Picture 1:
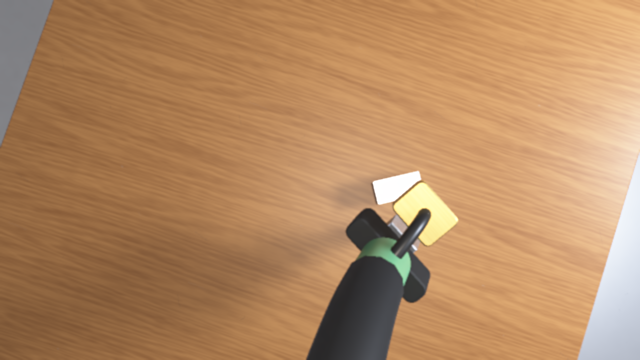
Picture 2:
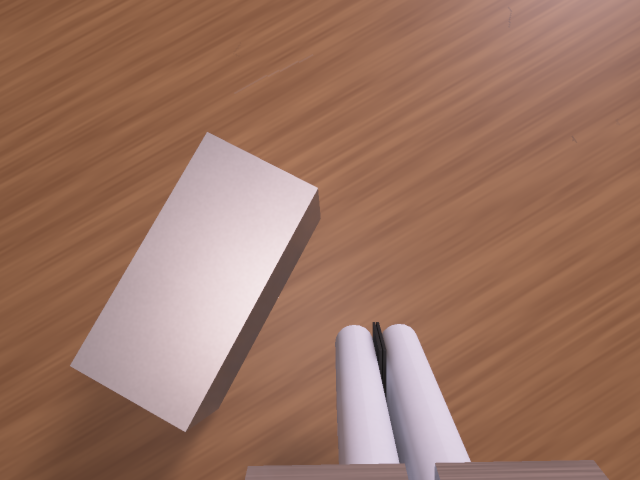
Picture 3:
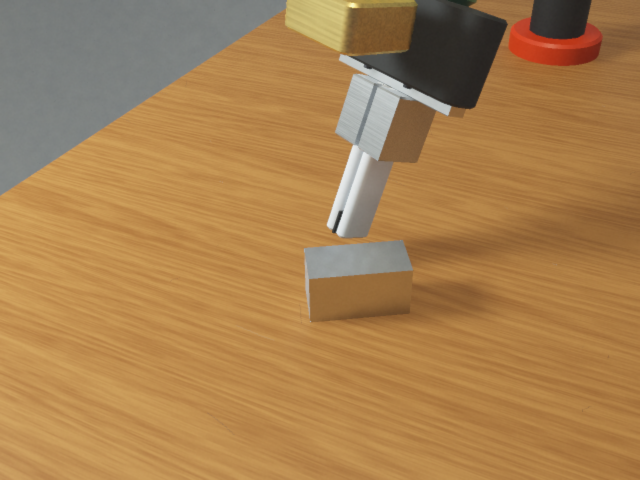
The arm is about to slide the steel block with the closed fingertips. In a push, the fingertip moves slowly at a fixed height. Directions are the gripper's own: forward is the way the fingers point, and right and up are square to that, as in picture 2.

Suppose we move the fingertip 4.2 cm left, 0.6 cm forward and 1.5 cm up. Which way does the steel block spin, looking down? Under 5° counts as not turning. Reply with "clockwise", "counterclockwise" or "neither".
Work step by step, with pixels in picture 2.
The push goes from (375, 370) to (194, 303).
In picture 2, it goes mostly left.
The center of mass is at (213, 281).
The push's line passes below the center of mass.
Pushing left, below the center of mass, turns it clockwise.
Answer: clockwise

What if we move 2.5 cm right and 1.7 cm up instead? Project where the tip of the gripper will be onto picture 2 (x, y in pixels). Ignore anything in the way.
(489, 295)
